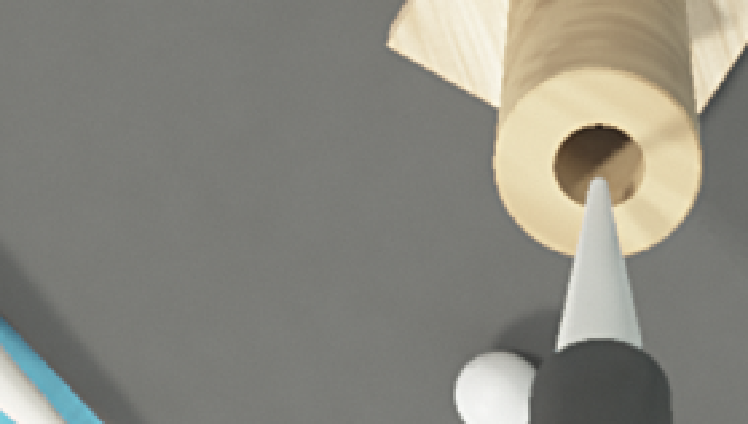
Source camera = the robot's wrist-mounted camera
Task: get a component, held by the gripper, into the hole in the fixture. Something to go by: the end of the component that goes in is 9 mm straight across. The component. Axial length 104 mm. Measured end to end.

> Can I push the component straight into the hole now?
Yes. It's lined up and straight, so push it straight in.
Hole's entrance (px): (599, 166)
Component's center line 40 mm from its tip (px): (600, 372)
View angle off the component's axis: 24°
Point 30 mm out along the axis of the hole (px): (600, 296)
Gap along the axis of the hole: 4.8 mm
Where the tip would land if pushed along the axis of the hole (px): (598, 166)
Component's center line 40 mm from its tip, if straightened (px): (601, 373)
